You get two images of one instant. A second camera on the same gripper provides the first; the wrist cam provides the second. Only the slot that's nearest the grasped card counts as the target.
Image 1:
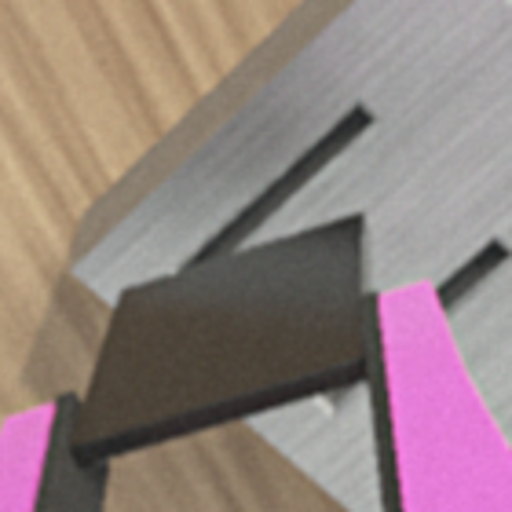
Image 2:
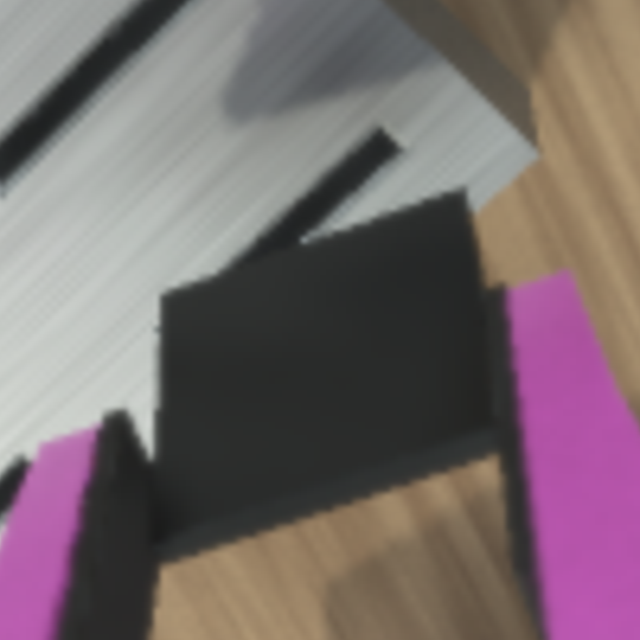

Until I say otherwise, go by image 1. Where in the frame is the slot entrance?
[274, 199]
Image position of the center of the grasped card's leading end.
[244, 259]
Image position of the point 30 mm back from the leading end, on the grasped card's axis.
[218, 404]
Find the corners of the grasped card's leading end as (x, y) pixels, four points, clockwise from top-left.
[120, 288], [363, 209], [370, 230], [129, 308]
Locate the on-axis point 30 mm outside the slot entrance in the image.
[279, 348]
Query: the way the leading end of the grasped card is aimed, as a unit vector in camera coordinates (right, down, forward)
[0.06, -0.43, 0.90]
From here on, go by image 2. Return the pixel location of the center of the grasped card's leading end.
[315, 250]
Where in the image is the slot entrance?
[281, 242]
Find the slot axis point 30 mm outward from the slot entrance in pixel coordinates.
[262, 432]
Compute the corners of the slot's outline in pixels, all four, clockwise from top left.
[163, 330], [381, 129], [403, 151], [185, 350]
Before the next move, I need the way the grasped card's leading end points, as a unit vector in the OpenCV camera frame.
[-0.05, -0.53, 0.85]
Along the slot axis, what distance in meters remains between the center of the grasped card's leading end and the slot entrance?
0.0074 m
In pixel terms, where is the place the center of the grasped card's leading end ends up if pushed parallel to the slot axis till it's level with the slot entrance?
[318, 210]
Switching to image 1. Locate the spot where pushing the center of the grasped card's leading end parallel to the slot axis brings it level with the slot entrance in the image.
[244, 226]
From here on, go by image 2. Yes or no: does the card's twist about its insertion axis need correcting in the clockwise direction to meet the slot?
No
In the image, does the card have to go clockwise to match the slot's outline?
No.
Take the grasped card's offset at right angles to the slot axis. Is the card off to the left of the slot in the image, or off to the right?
It's off to the right.
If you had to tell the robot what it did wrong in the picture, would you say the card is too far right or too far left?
I'd say it's too far right.
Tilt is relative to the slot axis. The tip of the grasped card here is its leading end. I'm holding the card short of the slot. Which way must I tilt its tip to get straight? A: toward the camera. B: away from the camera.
B
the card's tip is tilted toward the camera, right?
yes
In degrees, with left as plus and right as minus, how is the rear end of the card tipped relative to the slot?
-4°
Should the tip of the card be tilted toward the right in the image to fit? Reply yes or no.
yes
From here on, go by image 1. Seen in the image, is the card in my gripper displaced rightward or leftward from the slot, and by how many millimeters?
Leftward, 2.9 mm
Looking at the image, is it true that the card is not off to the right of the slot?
Yes
